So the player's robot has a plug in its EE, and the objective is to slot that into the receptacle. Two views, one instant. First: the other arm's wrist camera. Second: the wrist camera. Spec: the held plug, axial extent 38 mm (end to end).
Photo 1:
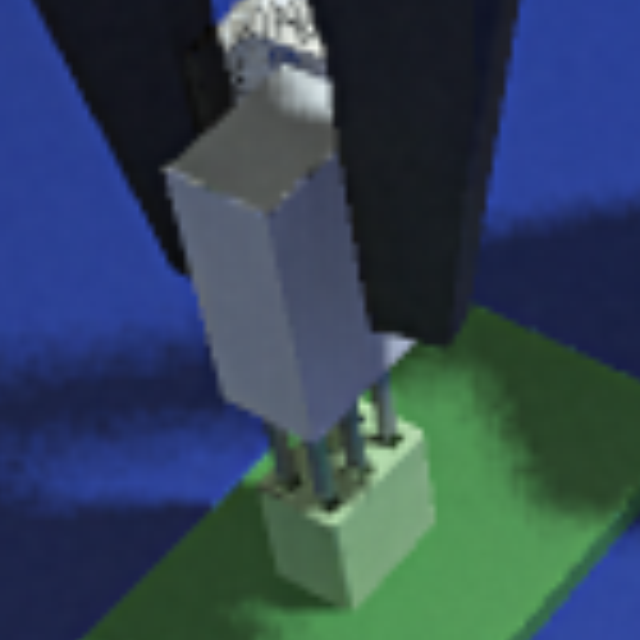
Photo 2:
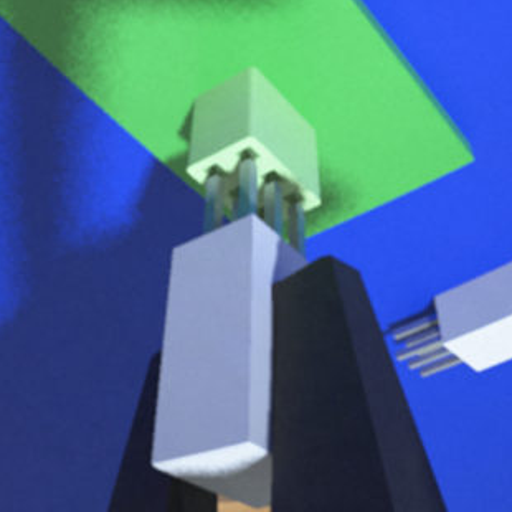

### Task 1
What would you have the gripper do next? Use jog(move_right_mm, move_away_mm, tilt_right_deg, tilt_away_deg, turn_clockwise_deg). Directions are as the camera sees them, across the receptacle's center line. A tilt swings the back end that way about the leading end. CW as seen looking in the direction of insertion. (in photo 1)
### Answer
jog(0.1, 0.2, 0, 0, 0)
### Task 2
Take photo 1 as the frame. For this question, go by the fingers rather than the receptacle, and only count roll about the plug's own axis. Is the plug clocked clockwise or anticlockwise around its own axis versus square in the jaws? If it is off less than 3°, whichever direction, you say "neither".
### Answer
clockwise
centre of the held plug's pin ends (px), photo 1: x=337, y=452
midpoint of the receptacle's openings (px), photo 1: x=340, y=458
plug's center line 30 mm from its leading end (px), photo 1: x=289, y=210
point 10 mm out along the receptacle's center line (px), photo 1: x=325, y=386
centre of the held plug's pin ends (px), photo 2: x=256, y=194
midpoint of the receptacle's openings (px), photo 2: x=255, y=187
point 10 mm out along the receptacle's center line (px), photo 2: x=254, y=249
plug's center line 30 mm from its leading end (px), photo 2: x=253, y=411
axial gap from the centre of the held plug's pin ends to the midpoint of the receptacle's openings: 1 mm
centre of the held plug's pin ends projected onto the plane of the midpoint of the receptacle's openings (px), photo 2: x=256, y=188
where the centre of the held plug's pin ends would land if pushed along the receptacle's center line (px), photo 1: x=339, y=460
